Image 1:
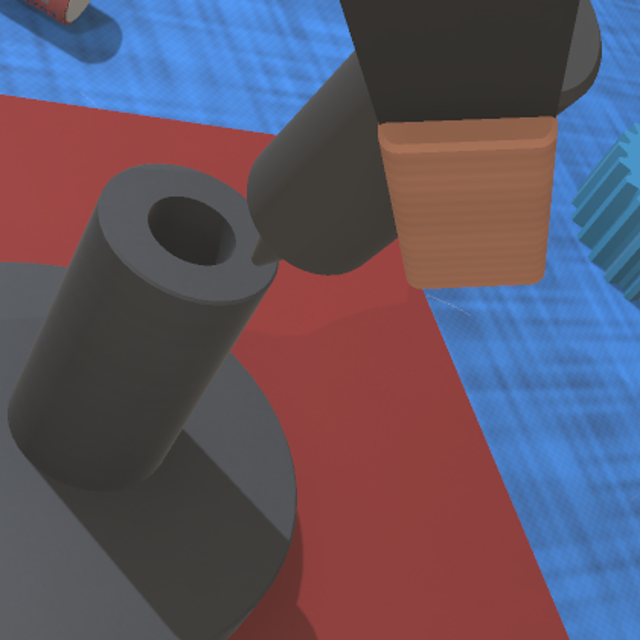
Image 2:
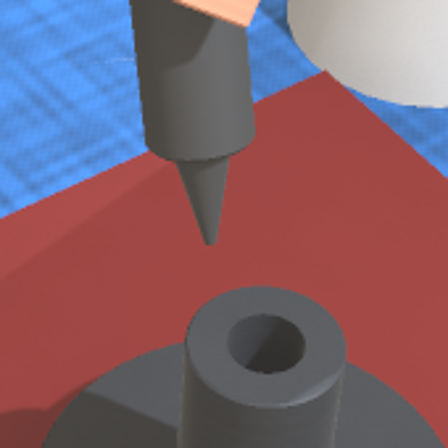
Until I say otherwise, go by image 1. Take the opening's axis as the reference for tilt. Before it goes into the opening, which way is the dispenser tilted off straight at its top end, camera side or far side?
Camera side
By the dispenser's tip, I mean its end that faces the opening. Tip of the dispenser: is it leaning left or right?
Left.
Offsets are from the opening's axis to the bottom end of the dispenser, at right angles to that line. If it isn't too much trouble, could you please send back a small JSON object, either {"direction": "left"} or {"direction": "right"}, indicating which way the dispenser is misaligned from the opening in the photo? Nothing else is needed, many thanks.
{"direction": "right"}
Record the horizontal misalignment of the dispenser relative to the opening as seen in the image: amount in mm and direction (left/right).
9.4 mm right
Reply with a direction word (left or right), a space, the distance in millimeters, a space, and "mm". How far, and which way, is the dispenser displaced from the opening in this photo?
right 9.4 mm
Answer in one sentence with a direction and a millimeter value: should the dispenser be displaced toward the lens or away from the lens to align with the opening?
It should be displaced 11.6 mm away from the lens.
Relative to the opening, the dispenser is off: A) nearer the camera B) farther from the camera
A
